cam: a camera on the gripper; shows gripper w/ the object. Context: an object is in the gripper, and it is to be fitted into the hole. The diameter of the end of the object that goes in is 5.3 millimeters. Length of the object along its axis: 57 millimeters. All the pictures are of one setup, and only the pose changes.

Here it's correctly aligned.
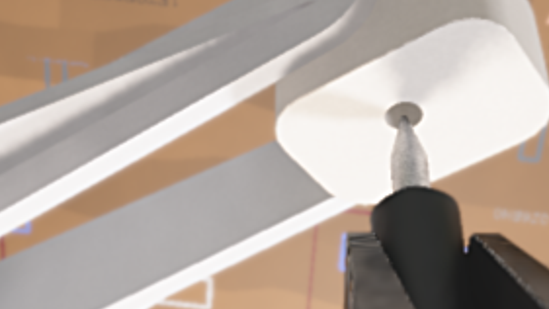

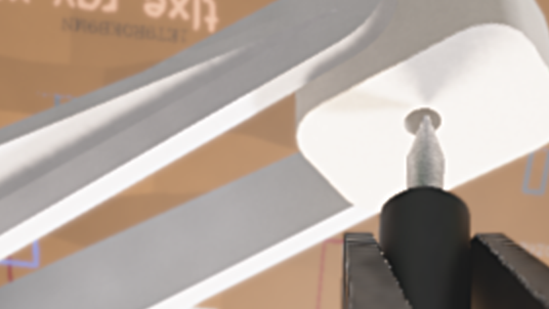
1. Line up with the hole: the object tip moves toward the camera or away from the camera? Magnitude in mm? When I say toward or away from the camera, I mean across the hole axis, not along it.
away, 3 mm
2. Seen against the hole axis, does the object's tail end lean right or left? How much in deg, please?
left, 7 degrees
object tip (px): (426, 116)
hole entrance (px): (422, 122)
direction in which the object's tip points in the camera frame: [0.07, -0.82, 0.56]

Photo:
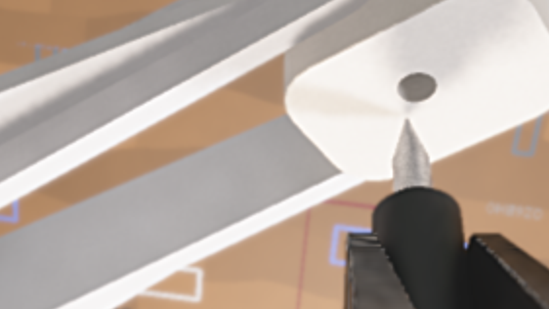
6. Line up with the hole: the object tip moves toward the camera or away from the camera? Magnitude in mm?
toward, 5 mm
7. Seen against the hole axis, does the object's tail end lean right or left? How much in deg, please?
left, 1 degree
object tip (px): (406, 120)
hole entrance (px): (416, 87)
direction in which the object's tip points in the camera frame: [-0.02, -0.81, 0.59]

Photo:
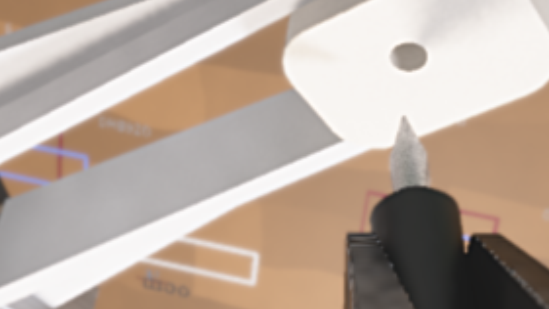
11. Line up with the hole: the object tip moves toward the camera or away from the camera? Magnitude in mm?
toward, 3 mm
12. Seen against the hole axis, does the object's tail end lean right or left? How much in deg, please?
right, 7 degrees
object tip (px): (403, 116)
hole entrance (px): (408, 57)
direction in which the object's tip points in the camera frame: [-0.04, -0.82, 0.57]

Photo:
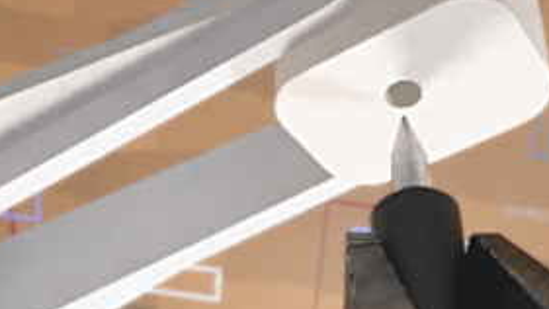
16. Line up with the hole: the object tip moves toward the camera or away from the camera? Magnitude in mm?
toward, 2 mm
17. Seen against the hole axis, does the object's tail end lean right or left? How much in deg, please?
right, 1 degree
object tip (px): (403, 116)
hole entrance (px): (403, 94)
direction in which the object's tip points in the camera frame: [-0.04, -0.82, 0.57]

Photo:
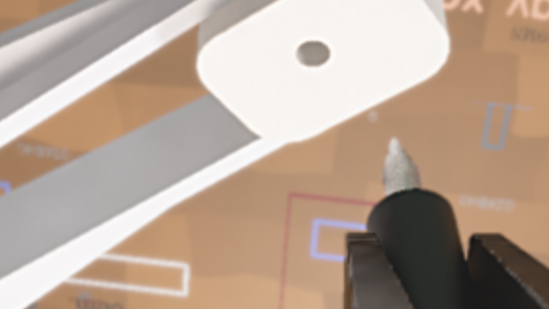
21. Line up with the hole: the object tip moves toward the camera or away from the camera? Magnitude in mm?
toward, 1 mm
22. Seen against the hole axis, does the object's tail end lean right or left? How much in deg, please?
right, 3 degrees
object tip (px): (393, 139)
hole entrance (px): (313, 54)
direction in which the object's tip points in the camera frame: [-0.07, -0.72, 0.69]

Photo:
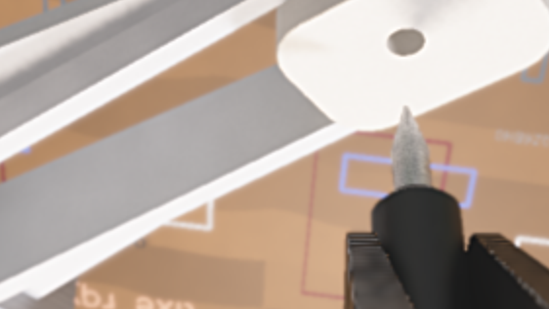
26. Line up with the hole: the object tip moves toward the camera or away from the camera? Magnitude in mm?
toward, 3 mm
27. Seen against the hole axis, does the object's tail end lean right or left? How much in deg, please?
0 degrees
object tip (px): (405, 106)
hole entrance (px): (405, 42)
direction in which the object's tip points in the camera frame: [-0.03, -0.87, 0.50]

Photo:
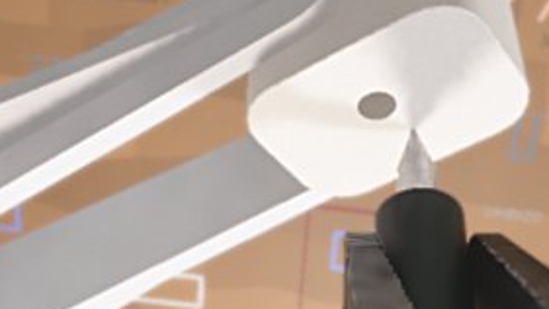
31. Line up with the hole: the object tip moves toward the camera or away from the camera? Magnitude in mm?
toward, 6 mm
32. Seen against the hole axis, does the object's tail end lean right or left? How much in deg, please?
left, 2 degrees
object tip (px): (413, 130)
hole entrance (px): (377, 106)
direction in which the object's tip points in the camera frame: [0.01, -0.76, 0.65]
